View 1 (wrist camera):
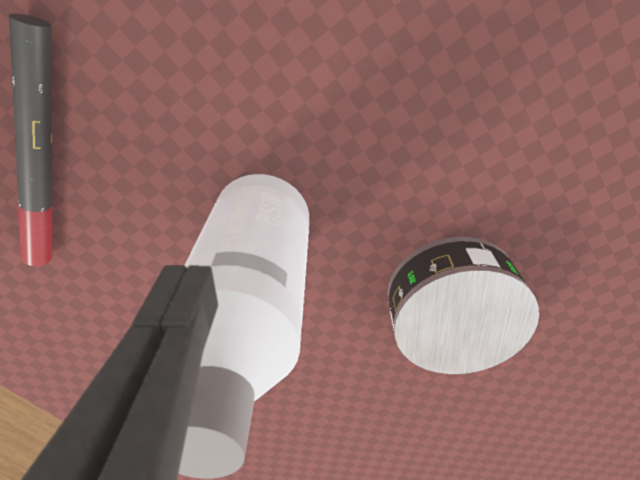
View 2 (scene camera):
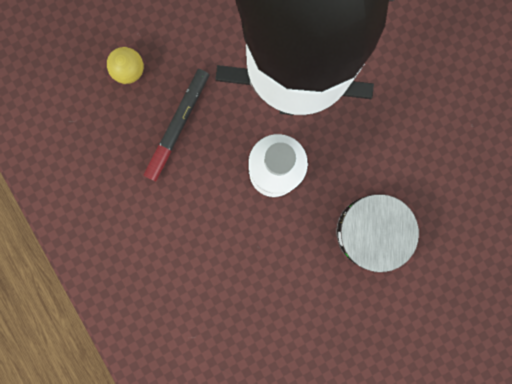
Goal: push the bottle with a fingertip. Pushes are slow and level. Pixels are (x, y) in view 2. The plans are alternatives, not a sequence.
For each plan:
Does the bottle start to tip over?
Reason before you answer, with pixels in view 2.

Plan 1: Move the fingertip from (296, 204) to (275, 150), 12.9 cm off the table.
Center of mass: (276, 167)
The push is 12.9 cm up, and the edge of the base is 2.8 cm past the center of mass.
Tipping takes table friction over about 0.2, and most tables have more.
Answer: Yes

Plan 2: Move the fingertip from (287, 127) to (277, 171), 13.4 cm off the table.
Center of mass: (276, 167)
The push is 13.4 cm up, and the edge of the base is 2.8 cm past the center of mass.
Tipping takes table friction over about 0.2, and most tables have more.
Answer: Yes
